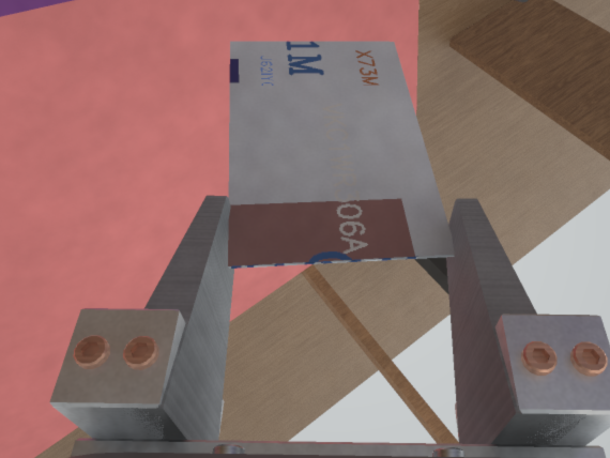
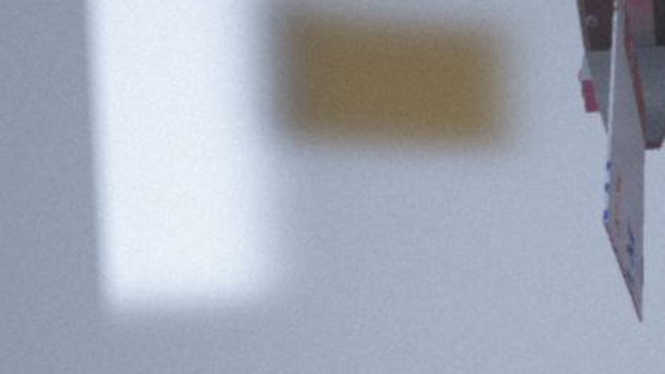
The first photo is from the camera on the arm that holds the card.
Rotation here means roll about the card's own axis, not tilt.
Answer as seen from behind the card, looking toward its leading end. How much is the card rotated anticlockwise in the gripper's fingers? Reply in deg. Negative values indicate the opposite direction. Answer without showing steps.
-5
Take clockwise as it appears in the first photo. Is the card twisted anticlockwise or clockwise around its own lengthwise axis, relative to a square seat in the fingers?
Clockwise
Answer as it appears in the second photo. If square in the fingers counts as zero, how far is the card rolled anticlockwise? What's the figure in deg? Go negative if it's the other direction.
5
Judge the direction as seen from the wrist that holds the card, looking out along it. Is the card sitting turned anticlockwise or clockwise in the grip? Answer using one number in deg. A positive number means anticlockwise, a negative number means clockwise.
-5
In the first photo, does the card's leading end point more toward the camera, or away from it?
Away
